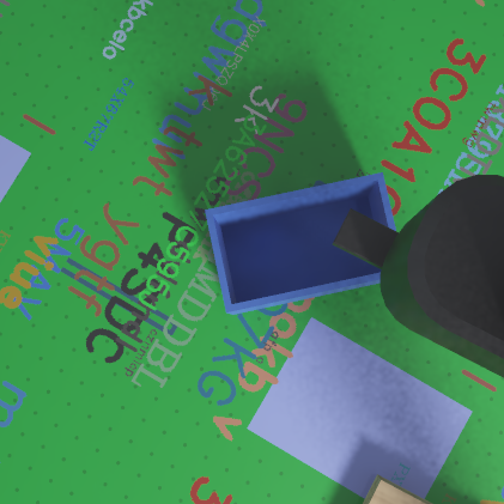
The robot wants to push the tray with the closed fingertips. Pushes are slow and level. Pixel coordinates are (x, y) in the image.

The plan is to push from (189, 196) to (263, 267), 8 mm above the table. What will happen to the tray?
It slides, and turns counterclockwise by about 40° (seen from above).
